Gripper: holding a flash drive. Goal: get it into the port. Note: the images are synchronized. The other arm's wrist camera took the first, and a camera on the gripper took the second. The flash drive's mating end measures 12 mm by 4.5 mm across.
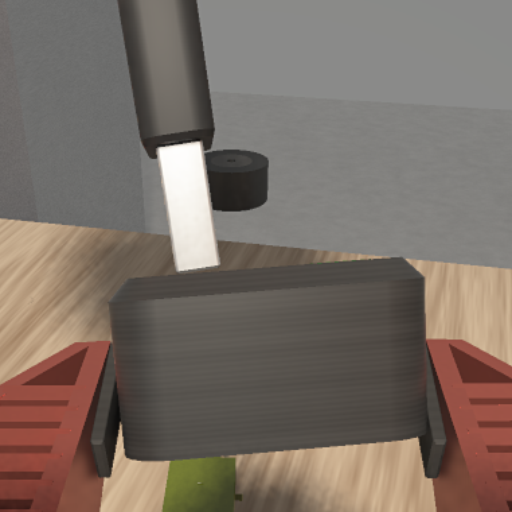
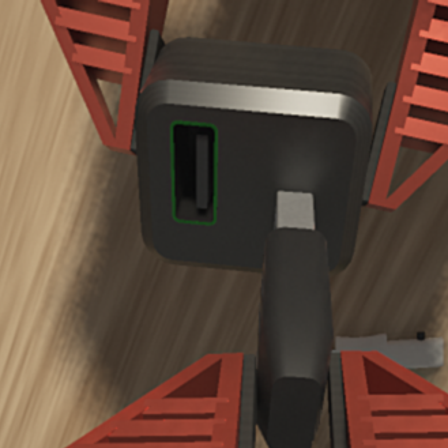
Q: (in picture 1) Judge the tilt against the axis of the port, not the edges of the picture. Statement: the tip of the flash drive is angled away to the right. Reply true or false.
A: true
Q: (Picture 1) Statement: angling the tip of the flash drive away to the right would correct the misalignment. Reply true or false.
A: false
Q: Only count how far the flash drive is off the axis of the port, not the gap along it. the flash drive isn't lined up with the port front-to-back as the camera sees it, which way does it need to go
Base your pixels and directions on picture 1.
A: forward, toward the camera
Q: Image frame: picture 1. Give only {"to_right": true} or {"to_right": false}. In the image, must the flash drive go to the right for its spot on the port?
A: {"to_right": true}
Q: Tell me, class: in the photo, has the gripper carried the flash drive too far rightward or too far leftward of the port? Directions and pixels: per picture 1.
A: It has carried it too far leftward.
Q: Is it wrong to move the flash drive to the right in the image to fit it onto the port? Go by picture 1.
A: No
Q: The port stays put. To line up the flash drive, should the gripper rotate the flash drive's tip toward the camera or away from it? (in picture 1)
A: Rotate the tip 3° toward the camera.
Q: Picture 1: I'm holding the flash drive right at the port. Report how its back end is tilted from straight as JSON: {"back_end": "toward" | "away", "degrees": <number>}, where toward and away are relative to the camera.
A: {"back_end": "toward", "degrees": 3}
